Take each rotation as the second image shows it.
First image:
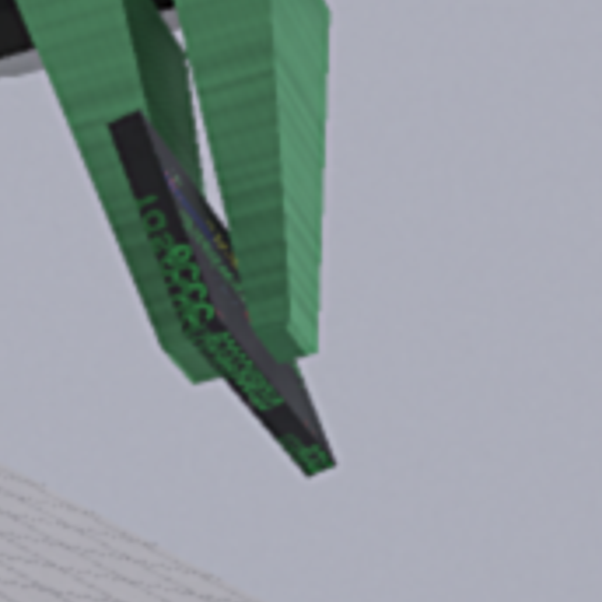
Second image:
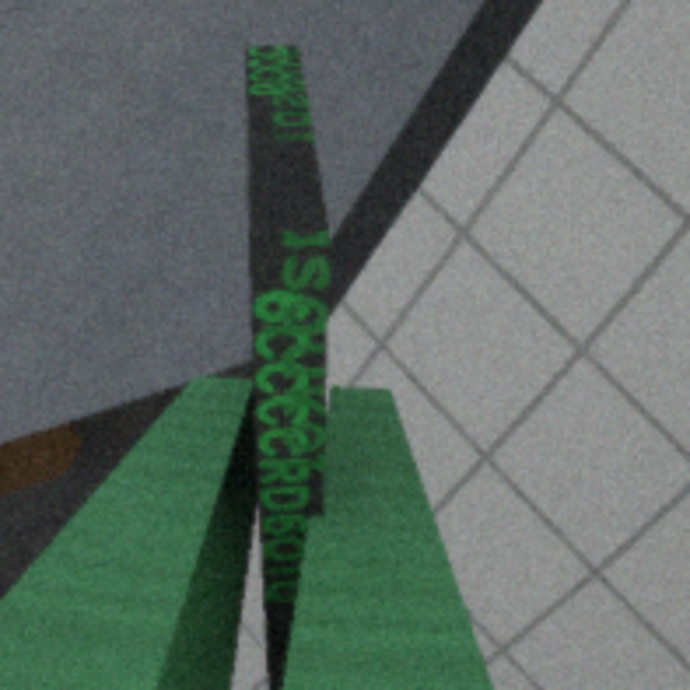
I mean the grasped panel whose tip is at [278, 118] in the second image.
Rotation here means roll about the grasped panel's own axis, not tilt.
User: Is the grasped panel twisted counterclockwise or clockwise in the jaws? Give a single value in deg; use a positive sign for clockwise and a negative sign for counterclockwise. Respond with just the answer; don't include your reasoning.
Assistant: -9.3
